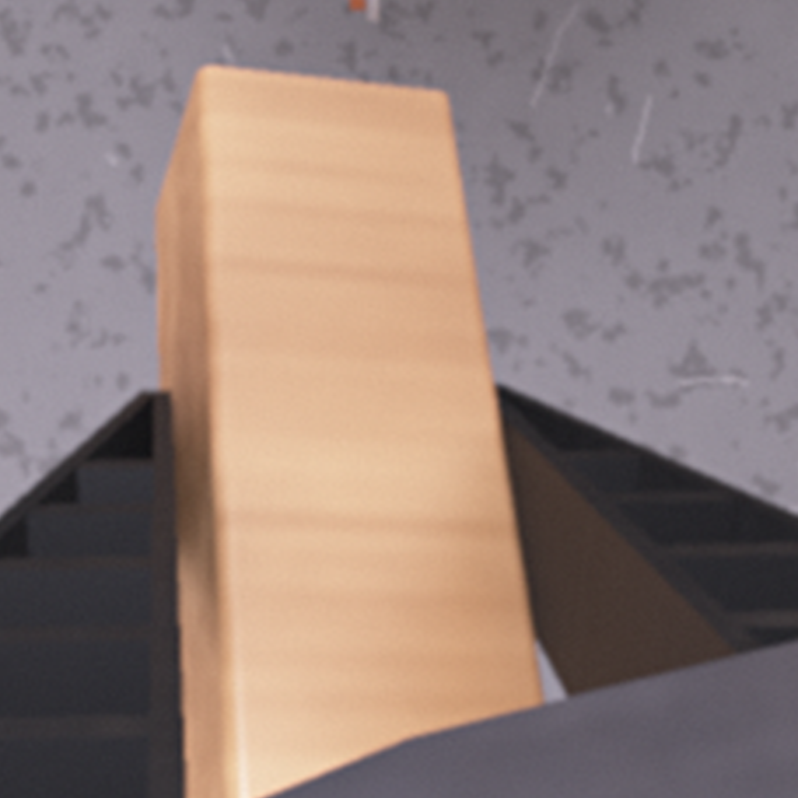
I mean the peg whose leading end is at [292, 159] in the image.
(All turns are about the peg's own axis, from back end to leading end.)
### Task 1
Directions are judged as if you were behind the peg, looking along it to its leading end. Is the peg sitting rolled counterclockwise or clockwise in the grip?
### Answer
clockwise

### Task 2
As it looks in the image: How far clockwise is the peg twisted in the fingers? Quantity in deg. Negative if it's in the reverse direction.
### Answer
10.8
